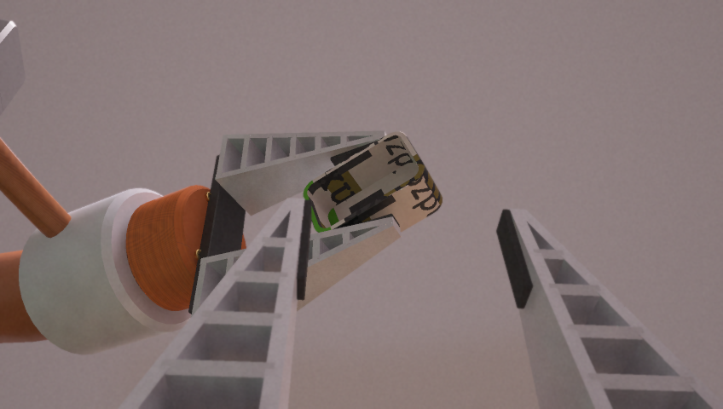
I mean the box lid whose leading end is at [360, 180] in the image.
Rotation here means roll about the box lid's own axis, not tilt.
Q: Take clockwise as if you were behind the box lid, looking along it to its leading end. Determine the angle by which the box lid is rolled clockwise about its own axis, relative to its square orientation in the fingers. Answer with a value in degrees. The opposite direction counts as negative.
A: 16.4
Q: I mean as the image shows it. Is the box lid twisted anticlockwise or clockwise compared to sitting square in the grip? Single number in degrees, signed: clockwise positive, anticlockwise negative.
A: -16.4
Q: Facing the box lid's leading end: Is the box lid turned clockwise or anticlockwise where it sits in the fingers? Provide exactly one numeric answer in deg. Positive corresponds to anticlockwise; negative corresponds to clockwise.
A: 16.4
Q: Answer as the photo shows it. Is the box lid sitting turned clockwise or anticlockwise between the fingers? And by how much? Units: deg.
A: 16.4 deg anticlockwise
